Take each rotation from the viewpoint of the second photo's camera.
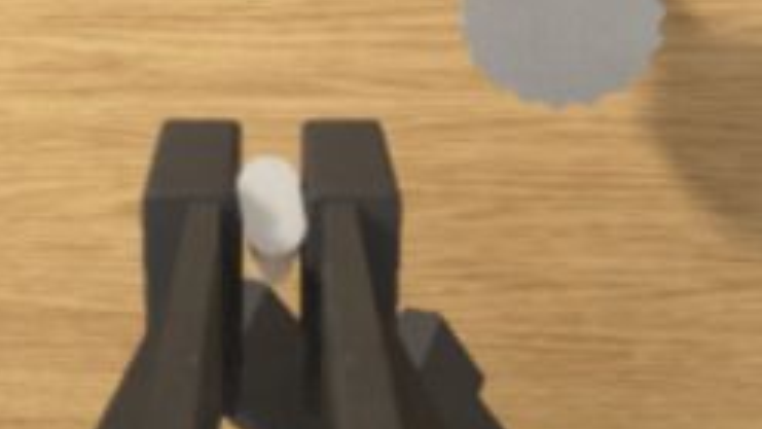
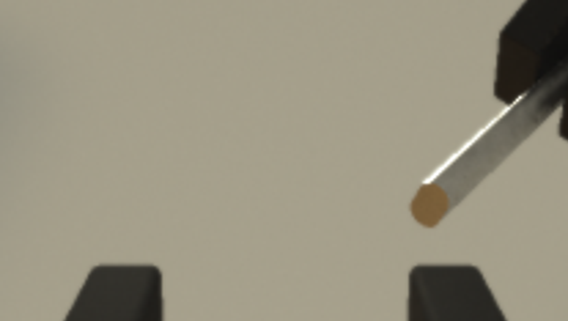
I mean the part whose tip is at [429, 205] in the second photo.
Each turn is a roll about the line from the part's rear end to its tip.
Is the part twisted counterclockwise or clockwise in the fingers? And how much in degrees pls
9 degrees clockwise
